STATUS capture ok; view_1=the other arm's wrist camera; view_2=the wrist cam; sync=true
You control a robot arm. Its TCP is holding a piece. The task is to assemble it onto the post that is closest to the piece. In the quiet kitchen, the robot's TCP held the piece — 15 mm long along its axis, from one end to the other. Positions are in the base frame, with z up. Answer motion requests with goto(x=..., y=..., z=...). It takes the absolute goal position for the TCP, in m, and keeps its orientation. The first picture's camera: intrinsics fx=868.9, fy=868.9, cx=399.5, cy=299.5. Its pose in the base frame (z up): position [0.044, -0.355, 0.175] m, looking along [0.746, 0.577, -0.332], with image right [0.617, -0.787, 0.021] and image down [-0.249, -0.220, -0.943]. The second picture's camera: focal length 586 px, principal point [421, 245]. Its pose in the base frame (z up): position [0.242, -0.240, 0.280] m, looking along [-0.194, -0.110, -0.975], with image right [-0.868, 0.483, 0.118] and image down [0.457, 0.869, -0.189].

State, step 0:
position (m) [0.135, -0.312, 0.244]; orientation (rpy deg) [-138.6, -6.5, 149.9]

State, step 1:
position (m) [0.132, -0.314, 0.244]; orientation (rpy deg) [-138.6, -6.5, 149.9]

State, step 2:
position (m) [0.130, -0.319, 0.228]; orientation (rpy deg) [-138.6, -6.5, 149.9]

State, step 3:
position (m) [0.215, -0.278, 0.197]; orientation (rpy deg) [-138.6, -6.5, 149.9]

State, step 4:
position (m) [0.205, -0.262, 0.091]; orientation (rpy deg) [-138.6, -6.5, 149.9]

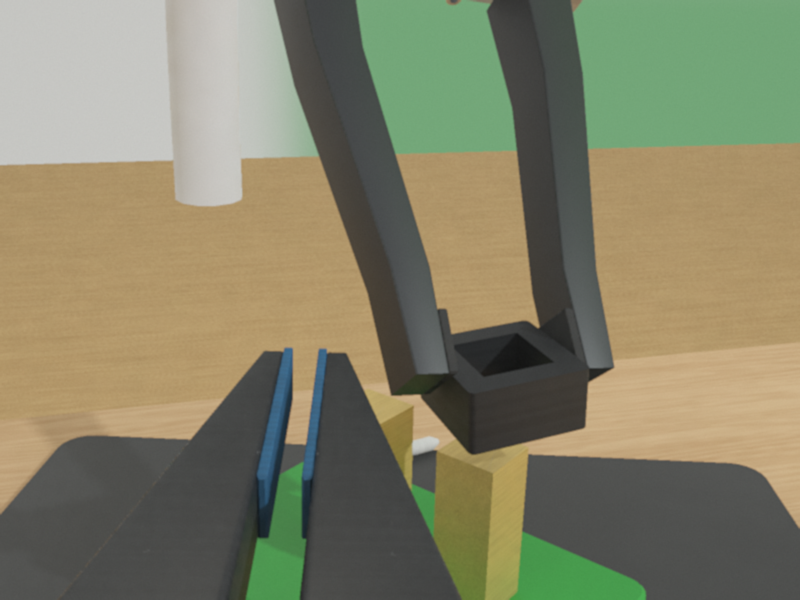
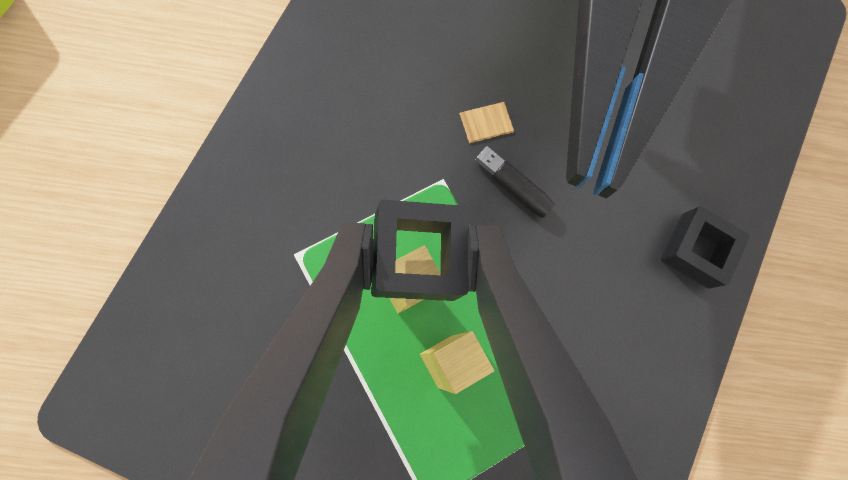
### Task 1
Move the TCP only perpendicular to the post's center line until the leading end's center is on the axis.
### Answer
goto(x=0.206, y=-0.257, z=0.091)
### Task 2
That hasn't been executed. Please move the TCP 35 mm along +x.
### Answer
goto(x=0.240, y=-0.262, z=0.091)
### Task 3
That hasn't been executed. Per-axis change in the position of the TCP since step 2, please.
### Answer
[0.075, 0.057, -0.137]
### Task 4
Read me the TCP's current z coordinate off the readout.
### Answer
0.091
